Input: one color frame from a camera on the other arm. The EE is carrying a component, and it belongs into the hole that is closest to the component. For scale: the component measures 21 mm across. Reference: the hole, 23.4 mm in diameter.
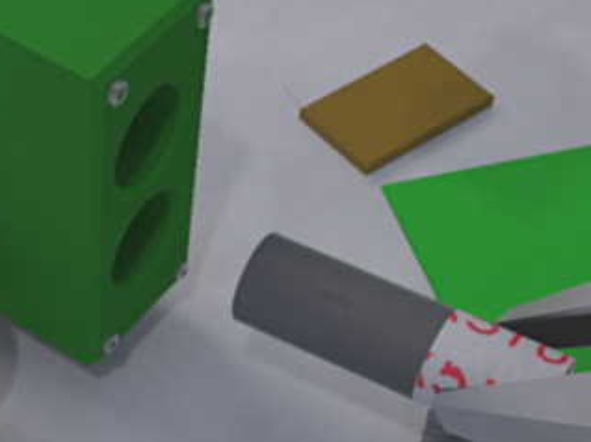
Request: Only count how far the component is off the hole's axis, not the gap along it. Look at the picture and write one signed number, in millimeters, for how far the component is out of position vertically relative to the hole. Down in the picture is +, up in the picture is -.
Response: -5 mm
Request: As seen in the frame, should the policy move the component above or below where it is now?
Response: Below
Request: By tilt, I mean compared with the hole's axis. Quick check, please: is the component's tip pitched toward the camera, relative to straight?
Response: Yes
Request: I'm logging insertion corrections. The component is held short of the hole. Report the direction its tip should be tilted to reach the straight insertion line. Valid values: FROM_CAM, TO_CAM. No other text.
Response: FROM_CAM
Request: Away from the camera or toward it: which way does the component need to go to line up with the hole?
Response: toward
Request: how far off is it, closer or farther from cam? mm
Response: farther, 4 mm
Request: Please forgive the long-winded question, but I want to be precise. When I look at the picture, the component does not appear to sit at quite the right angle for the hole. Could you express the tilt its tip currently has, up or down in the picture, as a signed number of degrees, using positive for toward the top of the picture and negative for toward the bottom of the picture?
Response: -5°
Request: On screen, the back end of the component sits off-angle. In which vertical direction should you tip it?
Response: Down
